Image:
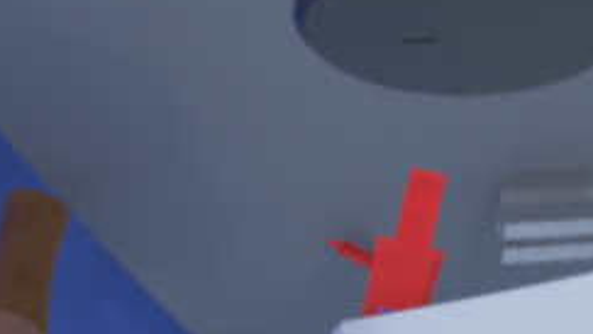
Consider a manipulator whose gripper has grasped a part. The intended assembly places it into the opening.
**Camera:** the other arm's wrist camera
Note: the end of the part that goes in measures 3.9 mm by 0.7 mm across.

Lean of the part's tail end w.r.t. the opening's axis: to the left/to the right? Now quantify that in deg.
Left, 13.0°

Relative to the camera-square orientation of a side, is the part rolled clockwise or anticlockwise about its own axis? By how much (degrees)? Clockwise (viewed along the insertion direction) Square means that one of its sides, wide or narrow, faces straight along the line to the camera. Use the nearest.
Hard to tell from this view: somewhere between 5.0° clockwise and 28.0° anticlockwise. A closer look or another angle would help.

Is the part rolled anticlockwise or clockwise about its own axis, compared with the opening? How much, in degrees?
Unclear from this view: probably between 23.0° clockwise and 9.0° anticlockwise. I'd look again from closer, or from another side.

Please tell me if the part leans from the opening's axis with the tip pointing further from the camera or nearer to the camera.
Nearer

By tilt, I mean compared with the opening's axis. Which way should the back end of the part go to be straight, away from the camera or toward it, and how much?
Toward the camera, 12.9 degrees.

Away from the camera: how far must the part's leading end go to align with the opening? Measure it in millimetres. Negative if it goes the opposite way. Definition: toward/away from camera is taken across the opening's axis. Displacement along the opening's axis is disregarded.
1

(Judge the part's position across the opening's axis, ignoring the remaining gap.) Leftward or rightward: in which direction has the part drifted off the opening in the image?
Rightward

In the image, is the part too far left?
No

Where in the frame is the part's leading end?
[429, 172]

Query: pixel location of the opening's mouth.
[417, 40]

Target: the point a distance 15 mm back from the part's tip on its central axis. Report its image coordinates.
[397, 302]

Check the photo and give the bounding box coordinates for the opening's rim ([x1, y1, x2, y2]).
[399, 38, 435, 43]

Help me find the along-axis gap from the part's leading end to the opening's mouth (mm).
17 mm

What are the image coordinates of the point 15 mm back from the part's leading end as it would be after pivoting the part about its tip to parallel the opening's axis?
[428, 304]

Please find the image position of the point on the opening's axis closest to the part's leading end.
[415, 174]

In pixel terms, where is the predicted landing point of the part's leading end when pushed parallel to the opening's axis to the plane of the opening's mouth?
[430, 38]
